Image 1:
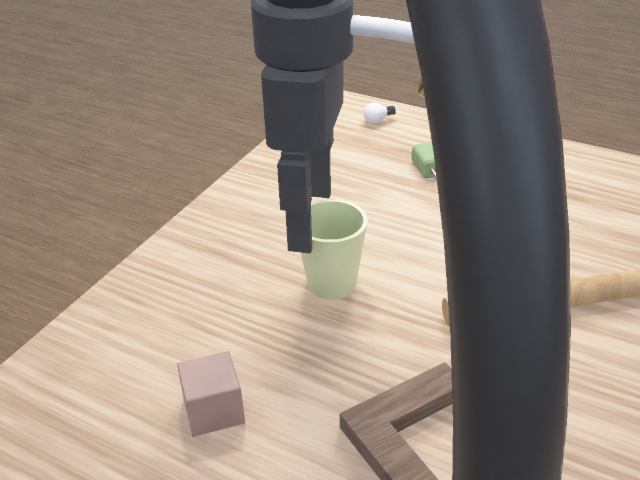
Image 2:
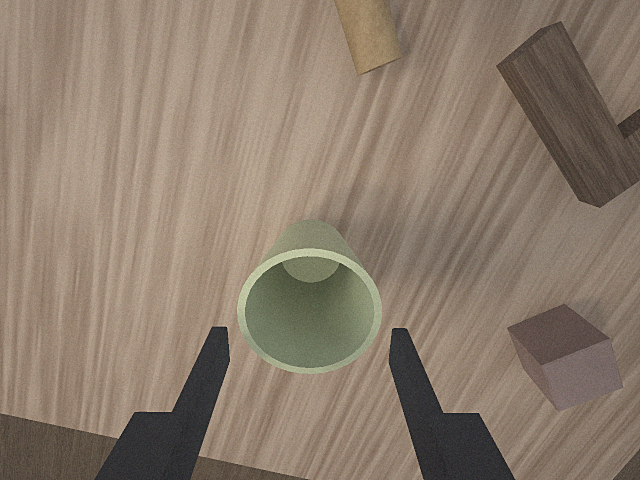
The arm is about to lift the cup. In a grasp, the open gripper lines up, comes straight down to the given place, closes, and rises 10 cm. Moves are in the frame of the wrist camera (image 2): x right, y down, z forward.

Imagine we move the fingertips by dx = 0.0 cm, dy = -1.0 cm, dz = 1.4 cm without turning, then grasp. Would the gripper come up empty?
No.
